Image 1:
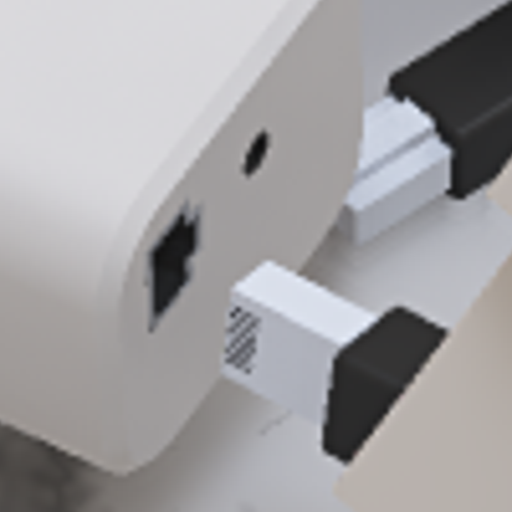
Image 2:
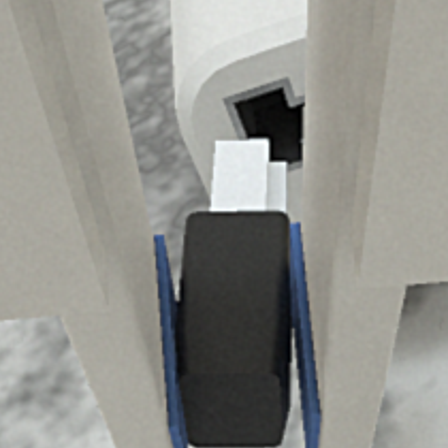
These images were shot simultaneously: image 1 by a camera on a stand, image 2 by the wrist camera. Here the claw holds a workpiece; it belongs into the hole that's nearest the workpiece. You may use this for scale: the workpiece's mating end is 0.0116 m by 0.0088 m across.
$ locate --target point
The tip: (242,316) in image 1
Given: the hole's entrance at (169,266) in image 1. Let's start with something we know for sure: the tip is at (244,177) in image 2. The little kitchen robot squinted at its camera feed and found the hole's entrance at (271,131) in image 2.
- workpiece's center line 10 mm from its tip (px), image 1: (319,356)
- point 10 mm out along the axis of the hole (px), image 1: (249,301)
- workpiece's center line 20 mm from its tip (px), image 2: (239,282)
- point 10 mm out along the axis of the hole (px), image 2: (277,177)
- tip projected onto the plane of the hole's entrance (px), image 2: (239,124)
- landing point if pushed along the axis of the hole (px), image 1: (150,275)
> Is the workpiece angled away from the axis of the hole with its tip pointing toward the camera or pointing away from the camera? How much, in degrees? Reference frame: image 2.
1 degree away
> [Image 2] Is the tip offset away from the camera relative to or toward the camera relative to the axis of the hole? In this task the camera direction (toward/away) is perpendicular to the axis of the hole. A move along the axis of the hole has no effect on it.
toward
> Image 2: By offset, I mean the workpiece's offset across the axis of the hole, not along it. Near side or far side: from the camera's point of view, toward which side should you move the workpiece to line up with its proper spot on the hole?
Far side
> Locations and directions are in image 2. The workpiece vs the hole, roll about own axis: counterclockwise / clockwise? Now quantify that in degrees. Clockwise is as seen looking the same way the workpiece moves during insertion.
15 degrees clockwise
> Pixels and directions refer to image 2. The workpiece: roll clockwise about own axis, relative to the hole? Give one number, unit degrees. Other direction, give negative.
15
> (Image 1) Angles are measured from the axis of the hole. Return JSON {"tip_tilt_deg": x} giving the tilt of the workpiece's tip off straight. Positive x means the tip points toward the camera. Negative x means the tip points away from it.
{"tip_tilt_deg": -4}
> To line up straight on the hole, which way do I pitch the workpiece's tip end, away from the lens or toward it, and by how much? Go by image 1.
Toward the lens, 4°
